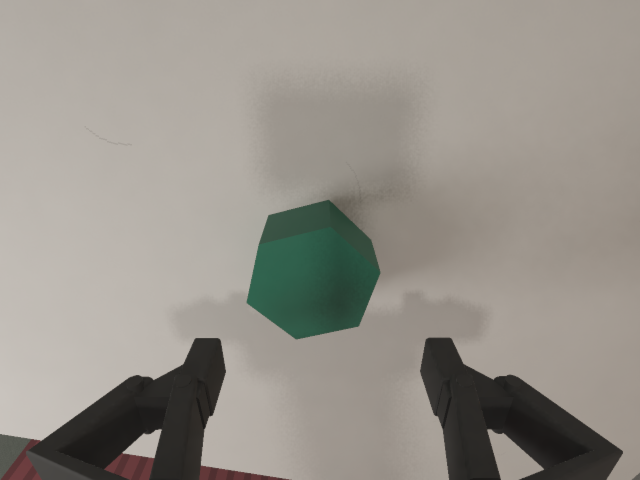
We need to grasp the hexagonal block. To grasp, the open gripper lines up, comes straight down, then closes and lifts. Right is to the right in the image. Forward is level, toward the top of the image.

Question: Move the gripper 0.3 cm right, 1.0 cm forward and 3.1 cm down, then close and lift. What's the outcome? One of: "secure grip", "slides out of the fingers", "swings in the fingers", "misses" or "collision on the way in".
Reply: secure grip

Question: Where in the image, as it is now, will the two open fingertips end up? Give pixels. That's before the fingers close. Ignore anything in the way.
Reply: (244, 285) and (413, 285)
